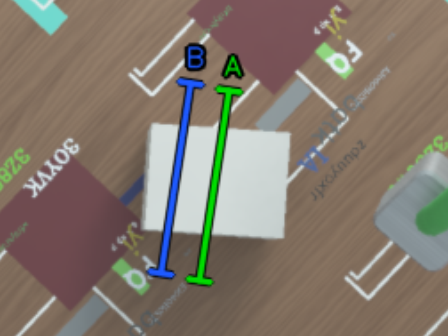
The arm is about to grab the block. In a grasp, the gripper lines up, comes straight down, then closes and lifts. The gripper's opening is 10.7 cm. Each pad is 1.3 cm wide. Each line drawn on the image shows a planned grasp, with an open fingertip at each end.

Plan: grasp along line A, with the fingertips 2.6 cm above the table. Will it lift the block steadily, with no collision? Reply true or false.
true
